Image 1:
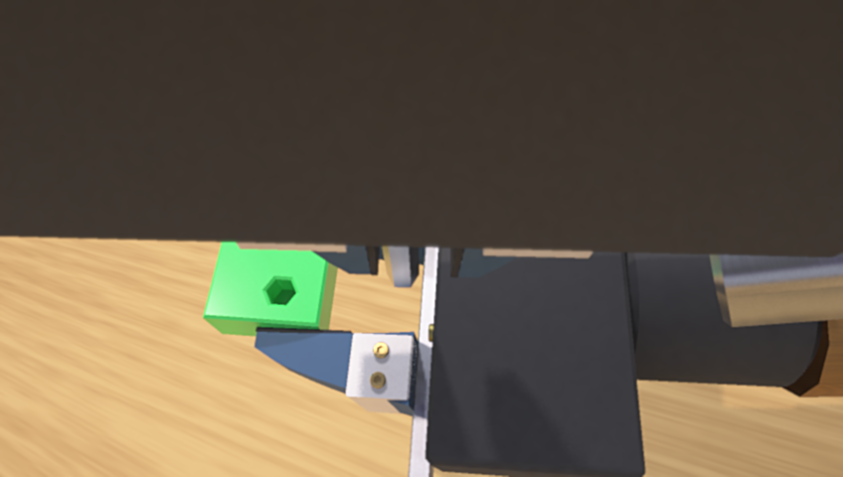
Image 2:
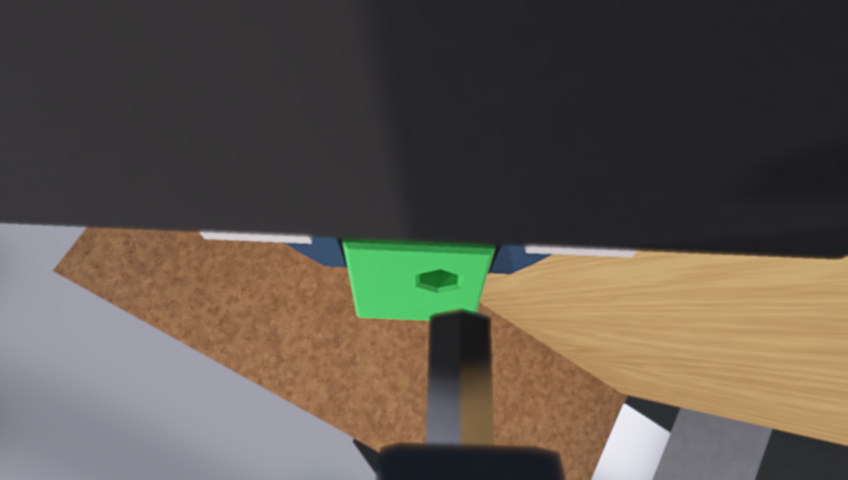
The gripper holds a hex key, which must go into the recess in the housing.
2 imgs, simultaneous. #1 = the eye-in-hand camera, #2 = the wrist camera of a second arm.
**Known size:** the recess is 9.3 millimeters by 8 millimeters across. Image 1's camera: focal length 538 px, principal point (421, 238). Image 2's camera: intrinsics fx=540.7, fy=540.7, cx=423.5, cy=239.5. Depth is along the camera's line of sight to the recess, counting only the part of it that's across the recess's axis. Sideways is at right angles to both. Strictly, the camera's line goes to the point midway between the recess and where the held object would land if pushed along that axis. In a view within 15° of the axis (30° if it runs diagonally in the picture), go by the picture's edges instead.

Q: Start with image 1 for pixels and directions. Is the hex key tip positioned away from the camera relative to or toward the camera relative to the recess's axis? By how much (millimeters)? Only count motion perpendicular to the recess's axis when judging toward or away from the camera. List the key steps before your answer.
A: Image 1: leading end at (403, 274), recess at (280, 291)
Image 2: leading end at (459, 319), recess at (439, 281)
Let g be the gap along the axis, d the offset away from image 1's camera, and s the offset to the right in image 1
s ≈ 33.1 mm
In image 1 it looks -13.3 mm out along the axis: 0.4 g + 0.89 d - 0.23 s = -13.3
In image 2 it looks 4.6 mm out along the axis: 0.89 g + 0.18 d - 0.41 s = 4.6
Solving: g = 23.9 mm, d = -17.1 mm
Answer: 17.1 mm toward
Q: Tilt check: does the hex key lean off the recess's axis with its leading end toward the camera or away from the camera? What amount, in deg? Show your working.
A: Leading end at (403, 274)
10 mm back along its center line: (401, 259)
If it were straight, that would be at (402, 259)
The difference has a component of 0.5 px away from the camera
At about 3.87 px/mm, that's 0.5 / 3.87 = 0.1 mm
Its tail end leans asin(0.1 / 10) = 1° that way, so its leading end points toward the camera
Answer: 1° toward
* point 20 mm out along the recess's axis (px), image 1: (264, 266)
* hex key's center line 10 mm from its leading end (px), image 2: (459, 401)
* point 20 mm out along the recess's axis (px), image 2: (437, 378)
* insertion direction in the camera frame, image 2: [0.03, -0.86, 0.52]
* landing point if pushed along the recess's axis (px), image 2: (459, 167)
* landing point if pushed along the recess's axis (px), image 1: (404, 303)
